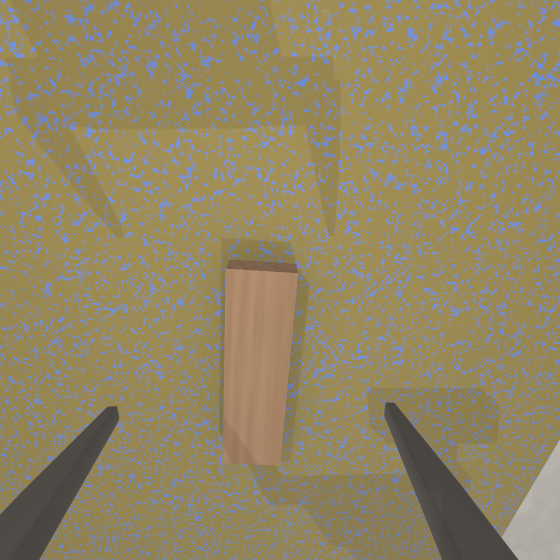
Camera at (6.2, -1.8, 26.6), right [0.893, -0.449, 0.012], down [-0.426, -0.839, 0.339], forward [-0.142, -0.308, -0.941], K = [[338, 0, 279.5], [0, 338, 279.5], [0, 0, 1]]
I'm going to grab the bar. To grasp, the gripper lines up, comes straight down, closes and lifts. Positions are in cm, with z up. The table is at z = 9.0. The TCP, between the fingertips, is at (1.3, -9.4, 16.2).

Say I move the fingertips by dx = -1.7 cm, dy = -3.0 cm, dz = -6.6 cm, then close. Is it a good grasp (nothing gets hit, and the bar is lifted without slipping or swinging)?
Yes
